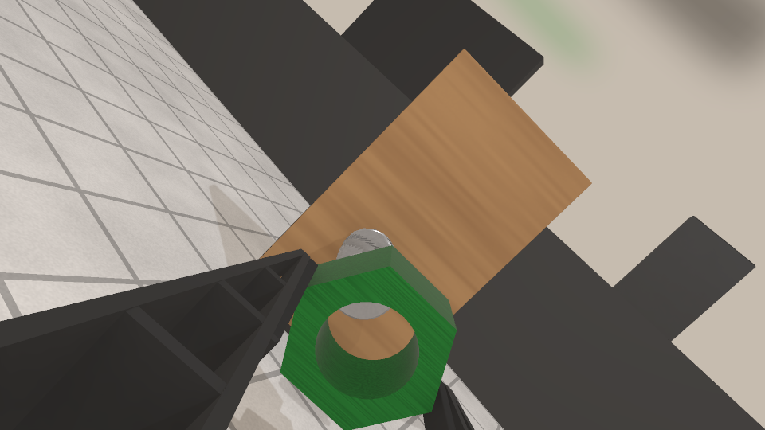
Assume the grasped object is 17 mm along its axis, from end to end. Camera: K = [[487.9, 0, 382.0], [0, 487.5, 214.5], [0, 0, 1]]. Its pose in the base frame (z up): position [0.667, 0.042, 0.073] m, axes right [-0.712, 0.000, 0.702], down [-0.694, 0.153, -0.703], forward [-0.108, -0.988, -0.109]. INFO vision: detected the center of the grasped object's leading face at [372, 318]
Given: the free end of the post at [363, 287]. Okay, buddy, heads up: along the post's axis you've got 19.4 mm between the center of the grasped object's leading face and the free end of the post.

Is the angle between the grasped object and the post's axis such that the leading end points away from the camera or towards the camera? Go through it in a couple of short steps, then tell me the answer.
Leading end at [372, 318]
10 mm back along its center line: [369, 336]
If it were straight, that would be at [371, 335]
The difference has a component of 1.5 px away from the camera
At about 4.42 px/mm, that's 1.5 / 4.42 = 0.3 mm
Its tail end leans asin(0.3 / 10) = 2° that way, so its leading end points towards the camera
Answer: towards
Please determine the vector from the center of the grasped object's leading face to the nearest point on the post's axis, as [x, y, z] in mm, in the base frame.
[3.1, 0.0, -0.7]
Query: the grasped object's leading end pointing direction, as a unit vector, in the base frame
[-0.01, -1.00, 0.05]
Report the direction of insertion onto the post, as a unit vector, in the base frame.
[0.00, -1.00, 0.00]
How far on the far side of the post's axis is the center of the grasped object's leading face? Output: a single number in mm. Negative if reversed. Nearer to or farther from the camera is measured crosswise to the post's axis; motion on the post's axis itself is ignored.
1.4
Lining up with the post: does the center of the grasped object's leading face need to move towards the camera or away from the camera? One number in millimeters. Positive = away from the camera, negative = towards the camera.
-1.4
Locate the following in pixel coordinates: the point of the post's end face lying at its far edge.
[361, 318]
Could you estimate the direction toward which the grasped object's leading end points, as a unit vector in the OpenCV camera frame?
[0.04, -0.18, 0.98]
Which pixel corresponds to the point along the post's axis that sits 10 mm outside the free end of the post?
[362, 298]
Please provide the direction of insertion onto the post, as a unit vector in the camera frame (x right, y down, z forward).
[0.00, -0.15, 0.99]
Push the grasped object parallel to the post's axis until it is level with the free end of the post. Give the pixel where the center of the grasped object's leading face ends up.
[373, 292]
